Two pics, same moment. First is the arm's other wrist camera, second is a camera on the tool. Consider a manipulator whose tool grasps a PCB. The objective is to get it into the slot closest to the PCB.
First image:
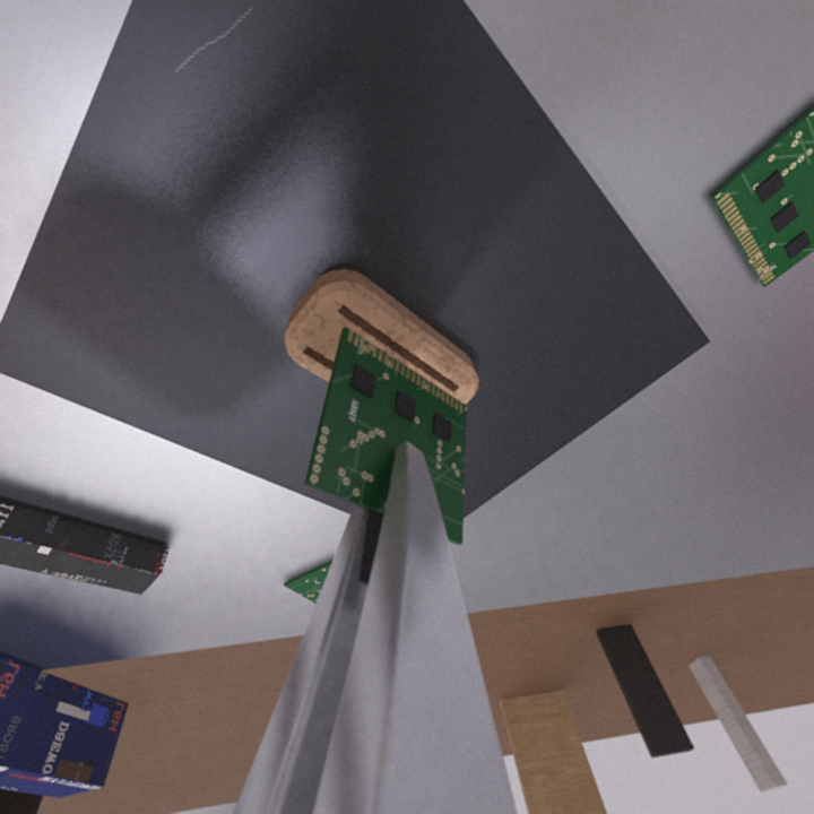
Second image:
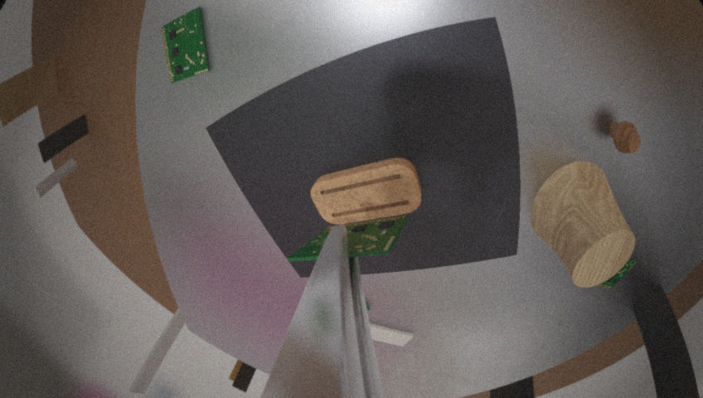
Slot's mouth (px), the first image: (403, 352)
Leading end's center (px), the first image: (410, 370)
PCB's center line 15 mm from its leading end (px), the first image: (404, 415)
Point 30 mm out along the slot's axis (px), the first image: (419, 418)
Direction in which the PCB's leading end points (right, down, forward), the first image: [0.10, -0.84, 0.54]
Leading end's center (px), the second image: (366, 222)
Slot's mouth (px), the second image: (368, 209)
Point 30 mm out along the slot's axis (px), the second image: (357, 246)
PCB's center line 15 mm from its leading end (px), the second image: (356, 232)
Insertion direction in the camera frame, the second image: [0.22, -0.58, 0.78]
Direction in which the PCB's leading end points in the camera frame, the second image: [0.36, -0.26, 0.90]
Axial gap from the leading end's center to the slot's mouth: 10.7 mm
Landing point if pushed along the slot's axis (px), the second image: (369, 210)
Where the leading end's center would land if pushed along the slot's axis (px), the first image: (405, 349)
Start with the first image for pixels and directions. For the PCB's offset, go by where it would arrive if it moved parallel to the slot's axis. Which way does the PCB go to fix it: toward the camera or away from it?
Away from the camera, 1.0 mm.
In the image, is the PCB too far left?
No
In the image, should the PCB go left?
Yes
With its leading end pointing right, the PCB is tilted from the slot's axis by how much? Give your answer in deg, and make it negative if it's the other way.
+16
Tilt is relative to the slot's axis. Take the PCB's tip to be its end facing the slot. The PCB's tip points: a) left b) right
b
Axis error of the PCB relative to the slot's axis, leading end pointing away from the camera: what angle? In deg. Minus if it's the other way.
-14
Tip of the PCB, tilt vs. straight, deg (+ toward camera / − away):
14°
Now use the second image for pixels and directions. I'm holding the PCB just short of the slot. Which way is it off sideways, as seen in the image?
Right.
